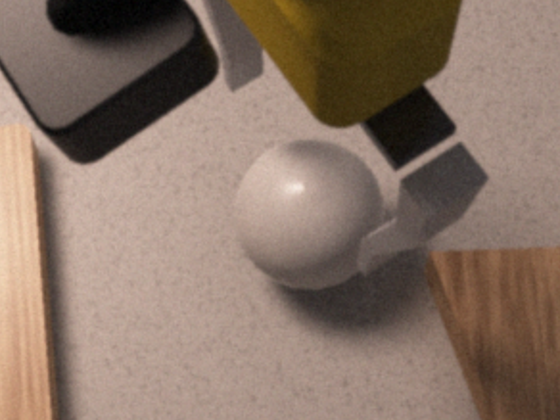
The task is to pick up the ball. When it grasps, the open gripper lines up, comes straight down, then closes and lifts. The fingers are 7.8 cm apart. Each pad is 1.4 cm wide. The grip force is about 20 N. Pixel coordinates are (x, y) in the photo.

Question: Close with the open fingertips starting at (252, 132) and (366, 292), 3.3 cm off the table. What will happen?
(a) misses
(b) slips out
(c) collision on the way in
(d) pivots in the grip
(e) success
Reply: e
